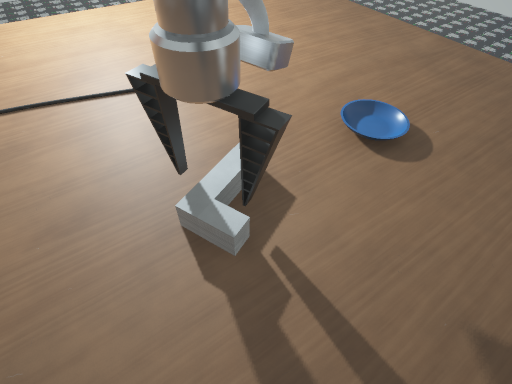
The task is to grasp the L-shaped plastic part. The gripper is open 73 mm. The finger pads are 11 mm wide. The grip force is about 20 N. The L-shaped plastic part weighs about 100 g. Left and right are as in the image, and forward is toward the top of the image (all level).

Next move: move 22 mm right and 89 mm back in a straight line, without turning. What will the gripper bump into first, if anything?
The L-shaped plastic part
